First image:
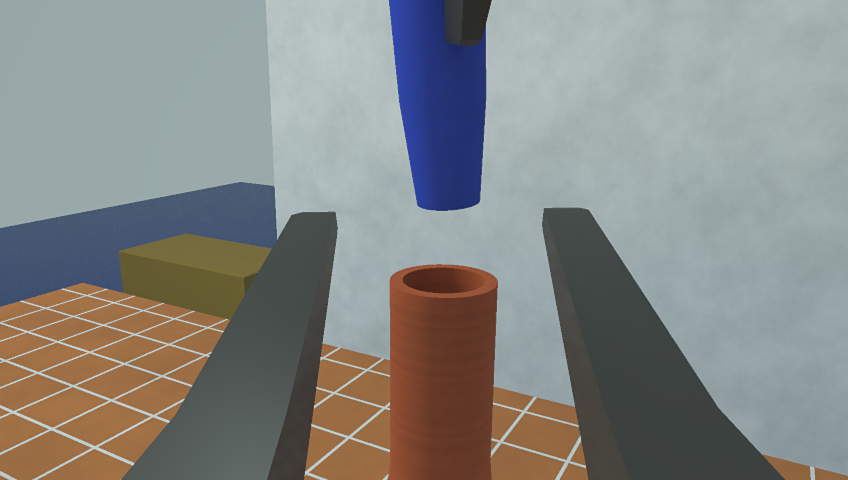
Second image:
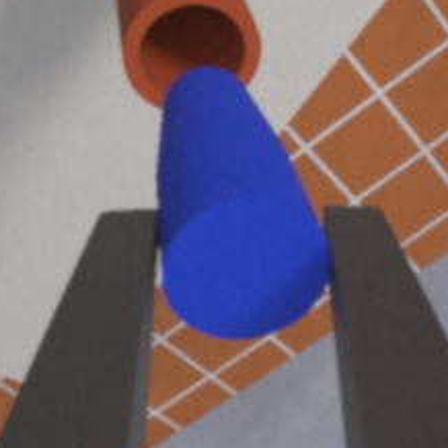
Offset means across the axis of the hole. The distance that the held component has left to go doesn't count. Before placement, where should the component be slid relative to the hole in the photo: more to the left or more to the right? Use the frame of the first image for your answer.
It should be slid more to the left.

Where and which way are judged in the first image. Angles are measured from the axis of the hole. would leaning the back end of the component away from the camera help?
yes

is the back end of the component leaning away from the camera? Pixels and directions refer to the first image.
no

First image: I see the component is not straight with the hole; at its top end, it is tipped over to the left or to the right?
It is tipped to the left.
